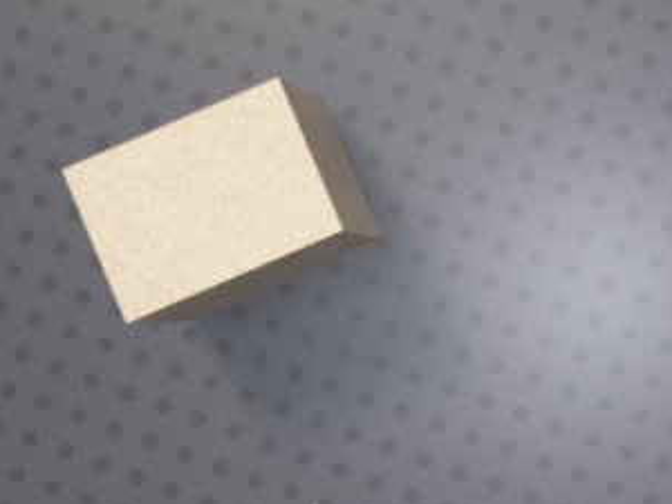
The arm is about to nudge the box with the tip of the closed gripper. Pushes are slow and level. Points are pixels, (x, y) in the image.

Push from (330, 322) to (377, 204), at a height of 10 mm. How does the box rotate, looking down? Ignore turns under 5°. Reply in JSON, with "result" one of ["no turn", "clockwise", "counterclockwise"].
{"result": "counterclockwise"}

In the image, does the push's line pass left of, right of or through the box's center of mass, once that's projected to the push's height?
Right of it

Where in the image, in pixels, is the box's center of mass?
(231, 206)

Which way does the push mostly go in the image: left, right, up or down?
up
